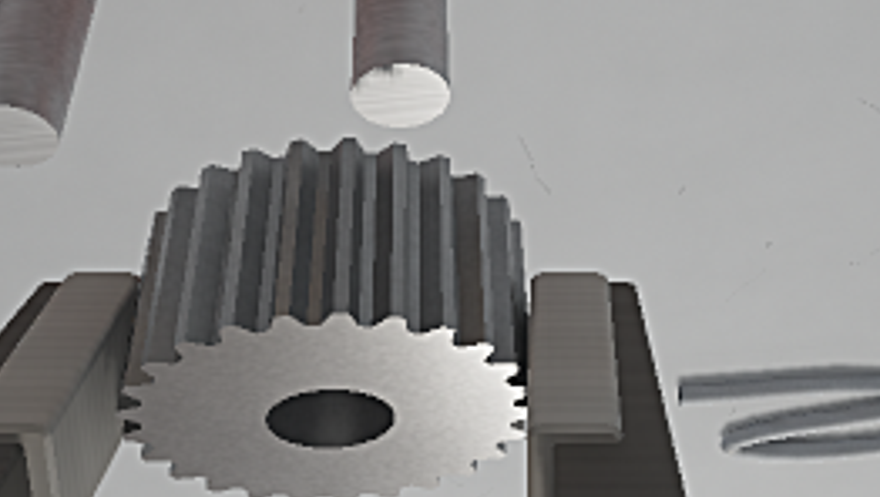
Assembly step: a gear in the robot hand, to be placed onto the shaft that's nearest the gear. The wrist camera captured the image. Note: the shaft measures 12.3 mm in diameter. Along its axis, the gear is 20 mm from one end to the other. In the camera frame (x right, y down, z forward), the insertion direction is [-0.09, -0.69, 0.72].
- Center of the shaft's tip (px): (400, 96)
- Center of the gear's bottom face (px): (339, 251)
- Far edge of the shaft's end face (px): (399, 127)
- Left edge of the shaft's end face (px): (351, 96)
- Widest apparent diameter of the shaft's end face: 99 px
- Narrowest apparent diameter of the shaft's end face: 63 px
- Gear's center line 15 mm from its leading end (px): (333, 377)
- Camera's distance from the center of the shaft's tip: 15.1 cm
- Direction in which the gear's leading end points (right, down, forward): [-0.08, -0.69, 0.72]
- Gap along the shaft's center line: 20.9 mm
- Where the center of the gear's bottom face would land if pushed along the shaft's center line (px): (346, 107)
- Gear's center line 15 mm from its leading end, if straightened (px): (334, 377)

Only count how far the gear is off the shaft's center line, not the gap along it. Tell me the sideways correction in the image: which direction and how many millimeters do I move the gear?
Right, 6.7 mm

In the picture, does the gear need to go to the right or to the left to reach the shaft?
It needs to go to the right.

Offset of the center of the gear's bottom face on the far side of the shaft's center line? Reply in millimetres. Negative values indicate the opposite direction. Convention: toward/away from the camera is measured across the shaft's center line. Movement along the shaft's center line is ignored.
2.2

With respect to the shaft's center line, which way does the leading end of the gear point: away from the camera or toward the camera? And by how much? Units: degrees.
0°
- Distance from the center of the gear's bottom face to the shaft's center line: 7.1 mm
